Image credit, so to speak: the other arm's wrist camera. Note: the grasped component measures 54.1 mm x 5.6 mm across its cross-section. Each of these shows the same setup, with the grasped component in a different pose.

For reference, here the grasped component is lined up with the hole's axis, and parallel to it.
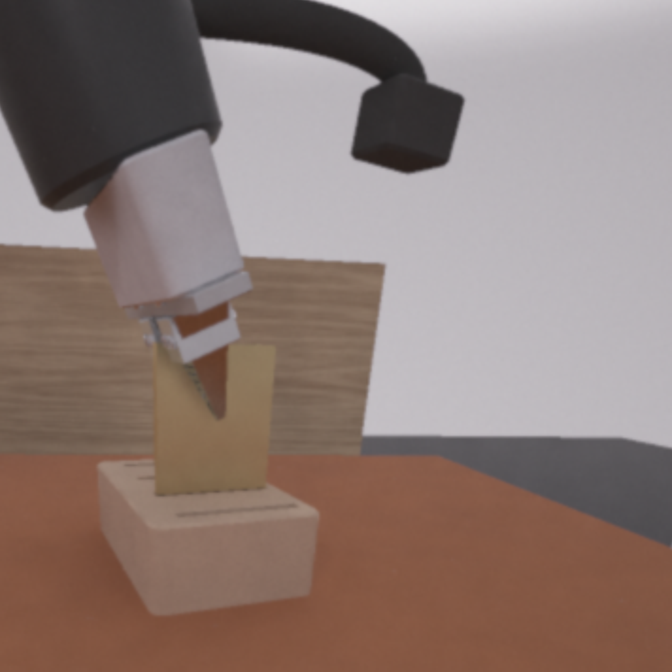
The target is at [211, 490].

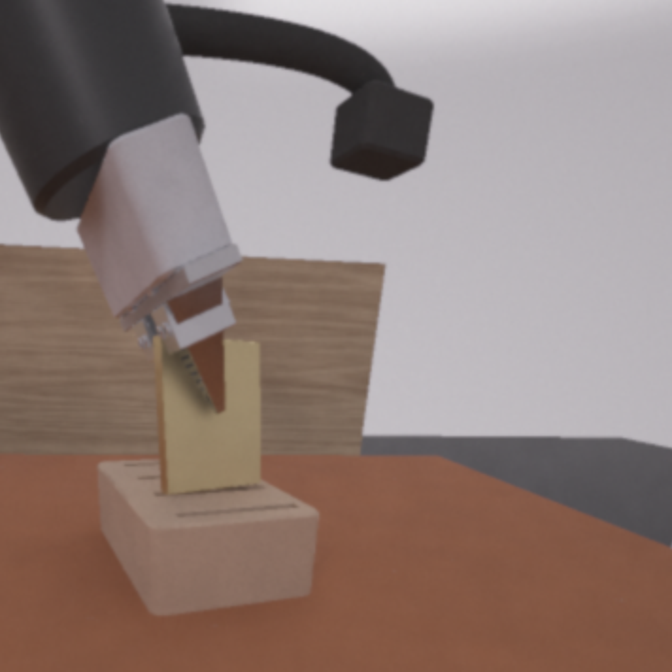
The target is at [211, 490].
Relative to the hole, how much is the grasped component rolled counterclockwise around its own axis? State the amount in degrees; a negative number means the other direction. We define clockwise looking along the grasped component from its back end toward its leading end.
18

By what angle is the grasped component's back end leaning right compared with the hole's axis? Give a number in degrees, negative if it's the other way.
-3

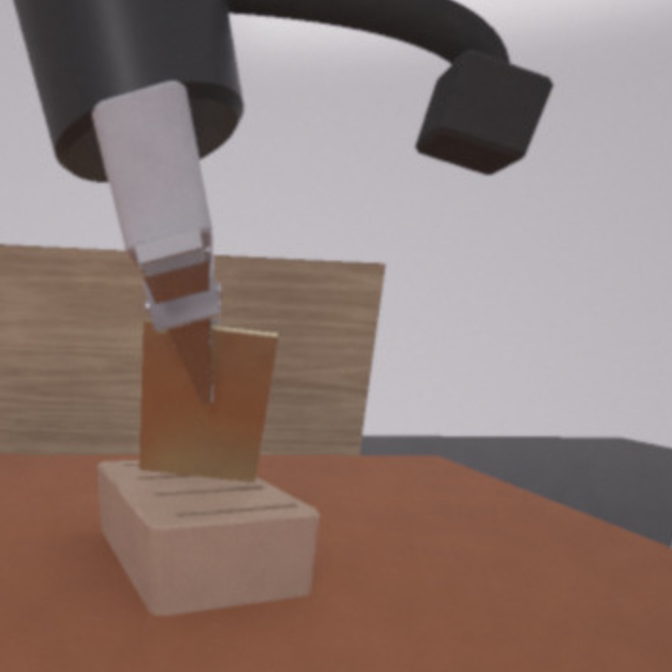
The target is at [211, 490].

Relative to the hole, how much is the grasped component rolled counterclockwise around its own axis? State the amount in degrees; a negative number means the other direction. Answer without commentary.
-22

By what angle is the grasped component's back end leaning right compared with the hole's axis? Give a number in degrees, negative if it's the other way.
4

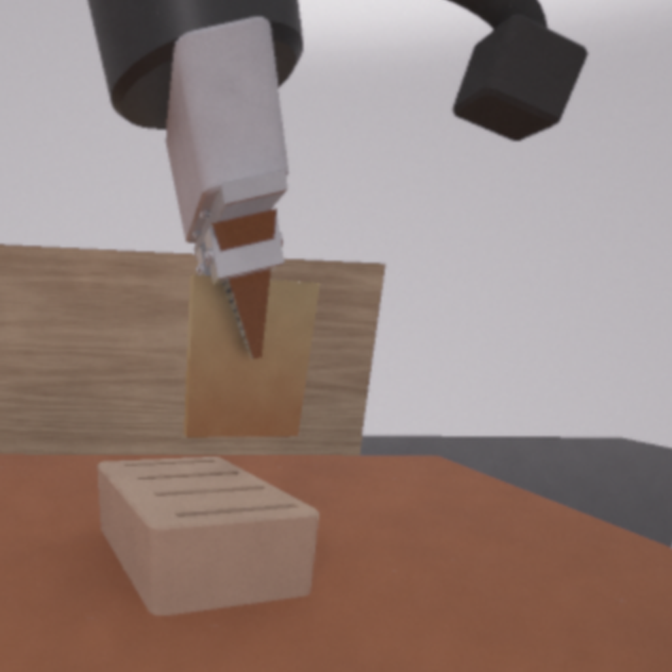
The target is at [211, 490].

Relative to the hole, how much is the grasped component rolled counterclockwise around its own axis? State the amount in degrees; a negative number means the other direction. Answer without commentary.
-4

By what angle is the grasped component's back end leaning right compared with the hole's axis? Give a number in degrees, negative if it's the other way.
2

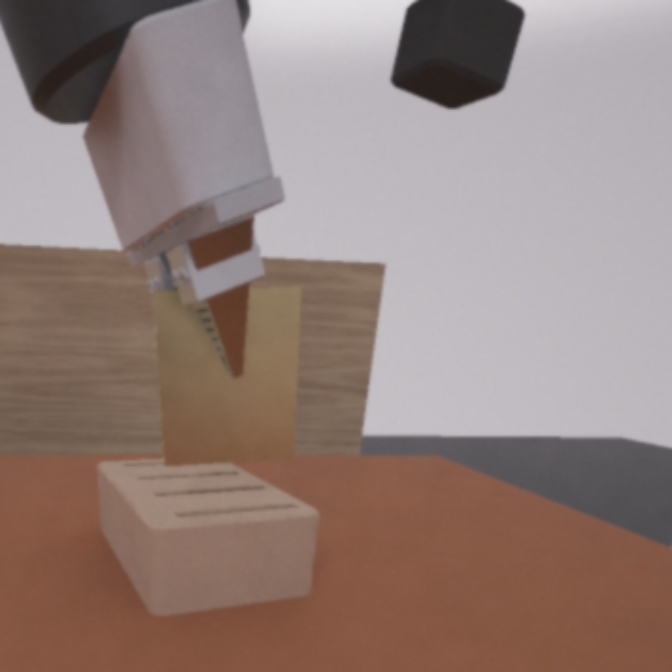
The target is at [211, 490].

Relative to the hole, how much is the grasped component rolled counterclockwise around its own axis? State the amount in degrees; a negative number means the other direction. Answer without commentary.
-13

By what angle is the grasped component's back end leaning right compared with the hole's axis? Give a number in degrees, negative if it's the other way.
-3

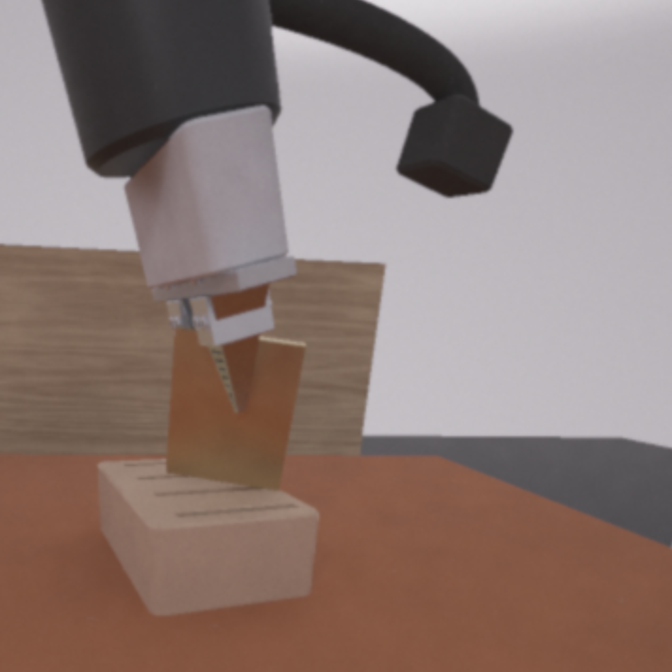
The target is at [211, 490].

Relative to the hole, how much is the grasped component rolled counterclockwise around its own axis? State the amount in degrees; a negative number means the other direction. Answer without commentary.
-29

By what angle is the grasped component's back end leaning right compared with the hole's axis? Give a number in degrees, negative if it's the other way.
4

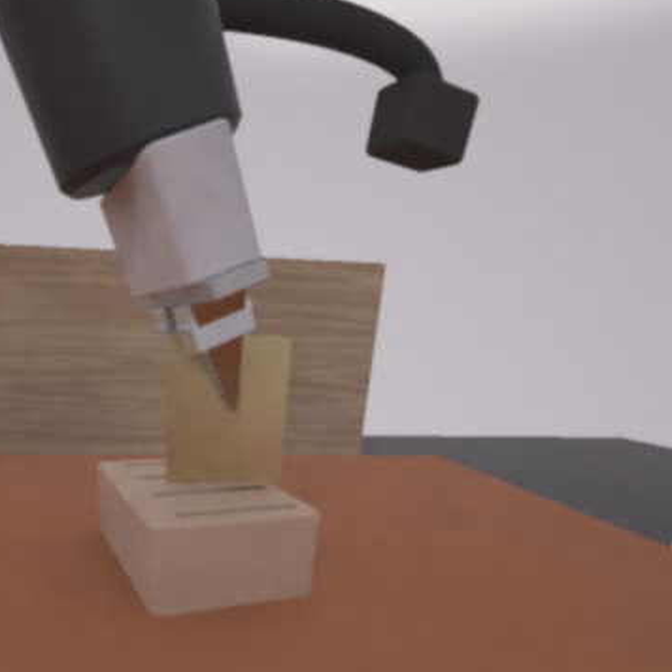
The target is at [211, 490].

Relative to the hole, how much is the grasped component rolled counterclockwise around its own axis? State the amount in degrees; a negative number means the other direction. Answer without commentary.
-15

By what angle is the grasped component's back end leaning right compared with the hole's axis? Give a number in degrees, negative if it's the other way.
0
